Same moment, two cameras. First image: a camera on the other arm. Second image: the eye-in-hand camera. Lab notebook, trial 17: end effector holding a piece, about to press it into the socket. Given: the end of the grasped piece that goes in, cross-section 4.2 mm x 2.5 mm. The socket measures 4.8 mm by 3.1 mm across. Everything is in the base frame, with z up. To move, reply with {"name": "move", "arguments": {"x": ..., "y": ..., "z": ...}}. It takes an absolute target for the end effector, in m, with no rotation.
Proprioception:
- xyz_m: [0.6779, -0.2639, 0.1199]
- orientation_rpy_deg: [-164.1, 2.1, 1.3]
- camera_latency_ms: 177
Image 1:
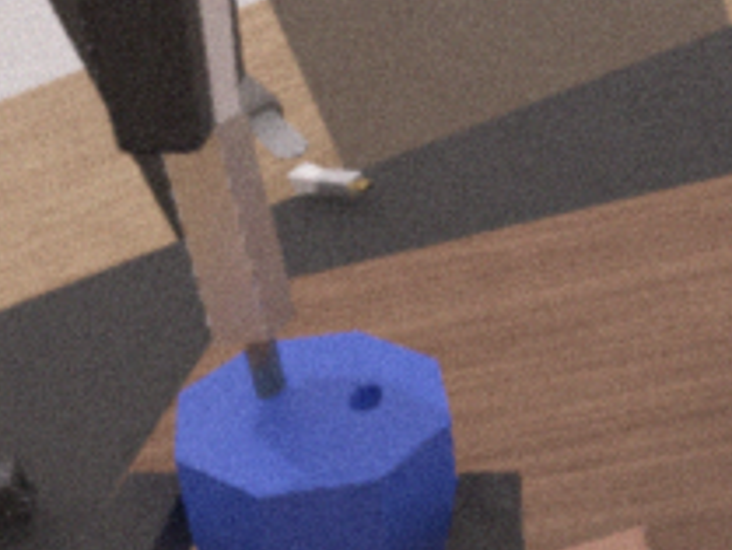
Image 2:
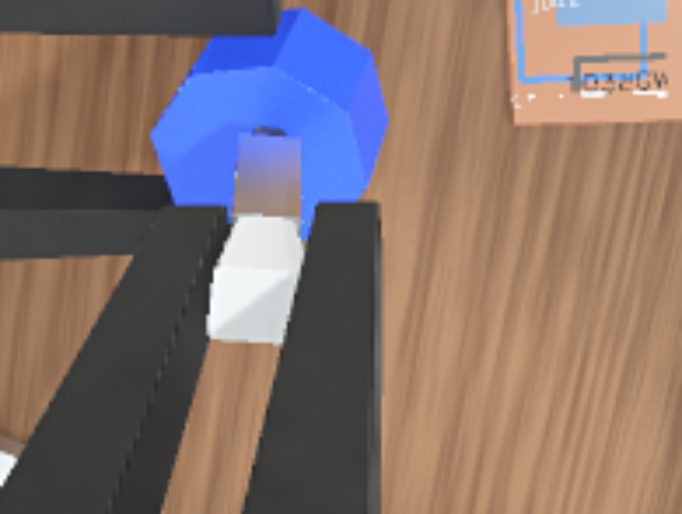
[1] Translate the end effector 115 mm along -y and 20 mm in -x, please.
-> {"name": "move", "arguments": {"x": 0.6579, "y": -0.3789, "z": 0.1199}}
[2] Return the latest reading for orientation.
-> [-164.1, 2.1, 1.3]
